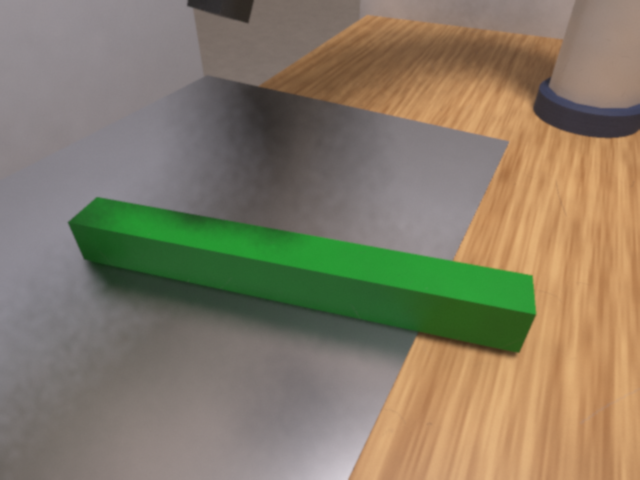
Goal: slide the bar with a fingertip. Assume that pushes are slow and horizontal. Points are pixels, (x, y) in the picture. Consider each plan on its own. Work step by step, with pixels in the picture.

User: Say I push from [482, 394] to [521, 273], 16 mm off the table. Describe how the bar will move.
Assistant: Center of mass: [285, 266]
Looking along the push, its line passes 110 mm right of the center of mass.
Pushing on the right turns it counterclockwise.
Answer: It slides, and turns counterclockwise by about 20° (seen from above).

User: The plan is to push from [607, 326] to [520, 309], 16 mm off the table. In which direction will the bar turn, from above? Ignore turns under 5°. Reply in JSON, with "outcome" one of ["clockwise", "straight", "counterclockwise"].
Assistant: Center of mass: [285, 266]
The line of the push goes through the center of mass.
That leaves almost no lever to turn it.
Answer: {"outcome": "straight"}
